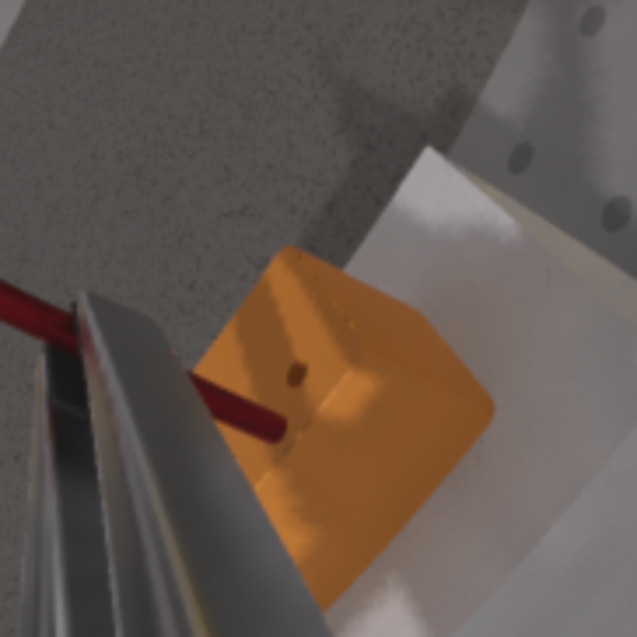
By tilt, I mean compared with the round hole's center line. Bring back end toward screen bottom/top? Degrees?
Toward screen bottom, 2°
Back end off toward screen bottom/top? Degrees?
Toward screen top, 2°
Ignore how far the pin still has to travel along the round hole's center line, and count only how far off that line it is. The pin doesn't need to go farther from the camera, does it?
Yes, it does.
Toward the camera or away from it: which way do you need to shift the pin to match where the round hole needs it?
Away
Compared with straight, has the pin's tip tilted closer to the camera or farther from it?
Farther from the camera.
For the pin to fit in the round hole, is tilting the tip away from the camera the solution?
No
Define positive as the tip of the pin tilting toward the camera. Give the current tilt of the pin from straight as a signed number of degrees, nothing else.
-9
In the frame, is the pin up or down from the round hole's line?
It's down from the line in the frame.
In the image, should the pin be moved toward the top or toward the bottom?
Top
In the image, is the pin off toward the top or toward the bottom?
Bottom
